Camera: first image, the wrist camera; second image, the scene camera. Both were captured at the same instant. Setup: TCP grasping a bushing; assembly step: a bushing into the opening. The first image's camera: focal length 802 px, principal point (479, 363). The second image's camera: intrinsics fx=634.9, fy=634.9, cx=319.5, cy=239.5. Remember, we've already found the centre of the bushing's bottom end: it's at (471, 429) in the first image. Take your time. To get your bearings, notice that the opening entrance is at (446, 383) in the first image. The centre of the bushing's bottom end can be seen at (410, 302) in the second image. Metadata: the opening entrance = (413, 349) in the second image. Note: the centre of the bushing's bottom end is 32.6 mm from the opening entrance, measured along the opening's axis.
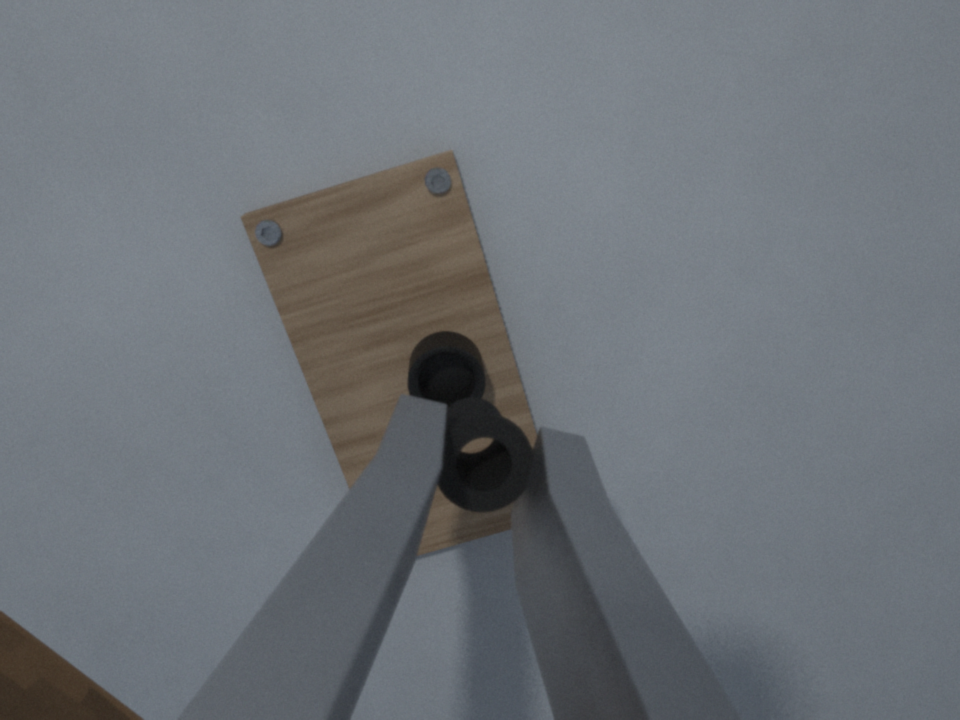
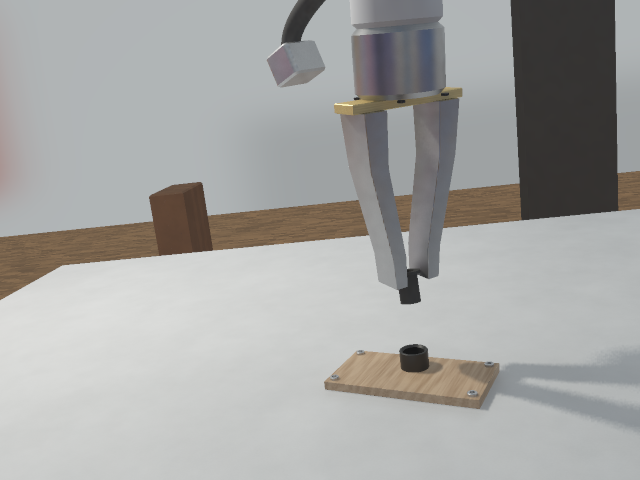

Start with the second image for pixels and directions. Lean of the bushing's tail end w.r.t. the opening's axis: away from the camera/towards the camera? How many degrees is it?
7 deg away
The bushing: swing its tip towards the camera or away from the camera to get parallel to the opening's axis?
away
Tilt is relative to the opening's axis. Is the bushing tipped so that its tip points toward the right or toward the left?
Its tip points toward the right.
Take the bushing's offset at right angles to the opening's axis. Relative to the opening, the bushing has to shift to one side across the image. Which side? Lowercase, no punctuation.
left
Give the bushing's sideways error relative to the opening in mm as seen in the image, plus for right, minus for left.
+1.2 mm
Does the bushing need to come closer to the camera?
Yes.
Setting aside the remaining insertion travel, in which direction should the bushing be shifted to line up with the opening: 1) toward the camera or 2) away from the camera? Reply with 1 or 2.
1
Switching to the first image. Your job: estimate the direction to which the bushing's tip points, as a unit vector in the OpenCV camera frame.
[-0.12, -0.23, 0.97]
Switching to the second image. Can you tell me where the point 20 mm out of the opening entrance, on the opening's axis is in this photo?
(410, 322)
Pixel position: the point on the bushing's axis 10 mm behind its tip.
(408, 288)
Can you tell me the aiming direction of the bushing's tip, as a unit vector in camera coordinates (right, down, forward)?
[0.16, 0.98, 0.08]
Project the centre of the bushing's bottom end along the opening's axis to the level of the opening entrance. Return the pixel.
(414, 346)
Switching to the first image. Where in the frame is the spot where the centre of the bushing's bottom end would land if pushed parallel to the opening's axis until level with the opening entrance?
(466, 374)
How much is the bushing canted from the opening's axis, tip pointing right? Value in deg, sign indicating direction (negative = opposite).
-4
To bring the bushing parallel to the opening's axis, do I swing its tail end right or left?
left
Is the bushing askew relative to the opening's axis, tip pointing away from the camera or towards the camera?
away
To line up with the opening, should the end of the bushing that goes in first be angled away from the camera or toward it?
toward
